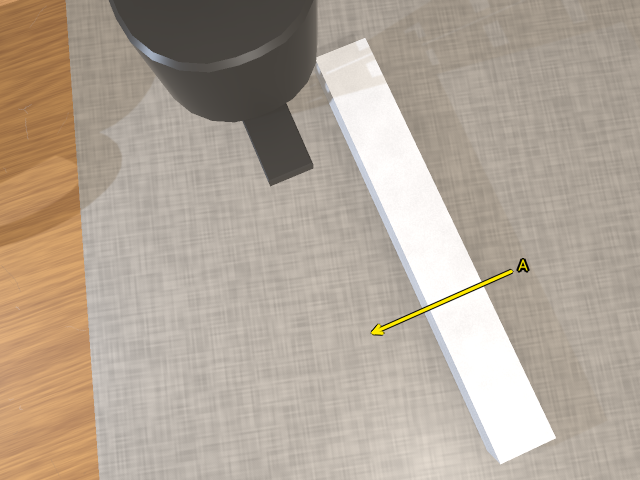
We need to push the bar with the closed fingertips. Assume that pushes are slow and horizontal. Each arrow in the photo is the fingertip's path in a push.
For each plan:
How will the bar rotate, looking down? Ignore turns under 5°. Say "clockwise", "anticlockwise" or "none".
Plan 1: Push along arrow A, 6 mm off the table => clockwise
